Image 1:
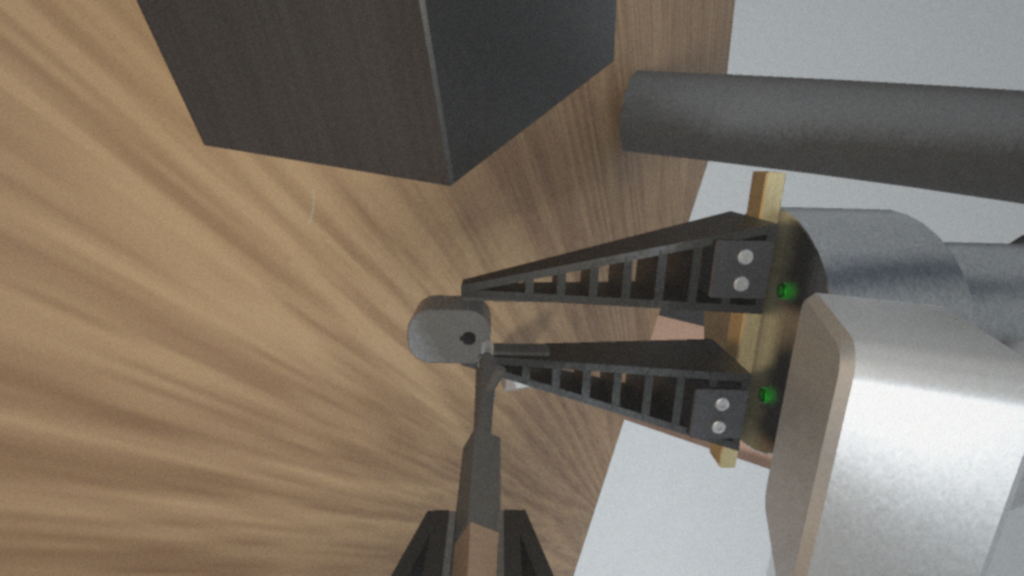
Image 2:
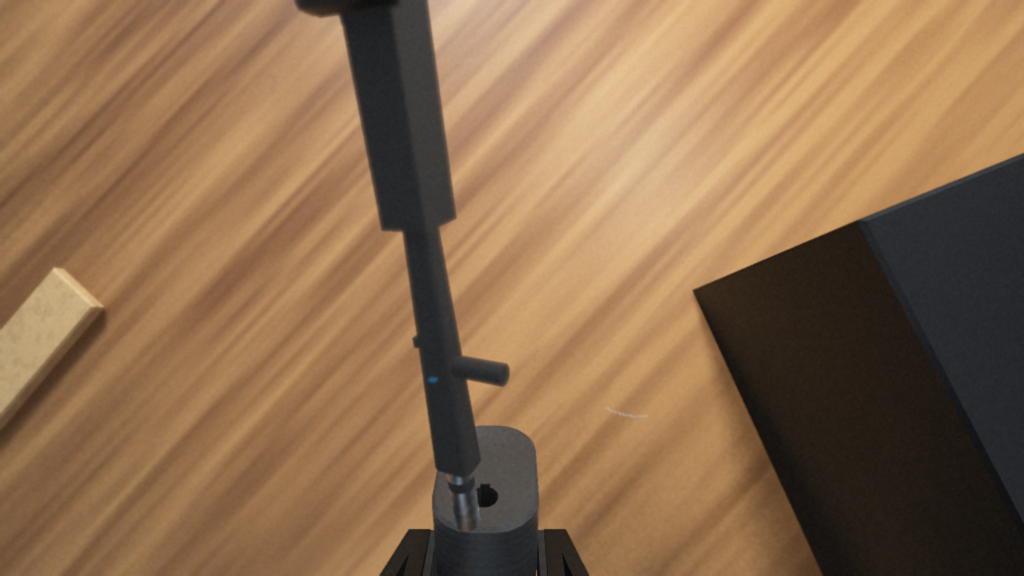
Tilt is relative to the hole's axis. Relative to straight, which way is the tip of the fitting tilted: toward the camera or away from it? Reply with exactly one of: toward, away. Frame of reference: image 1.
toward
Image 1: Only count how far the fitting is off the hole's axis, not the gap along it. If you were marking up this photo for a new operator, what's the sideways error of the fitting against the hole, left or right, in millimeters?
Right, 5.9 mm
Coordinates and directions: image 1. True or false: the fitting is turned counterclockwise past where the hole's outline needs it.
False
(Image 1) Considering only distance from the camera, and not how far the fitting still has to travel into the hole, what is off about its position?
It is too far from the camera
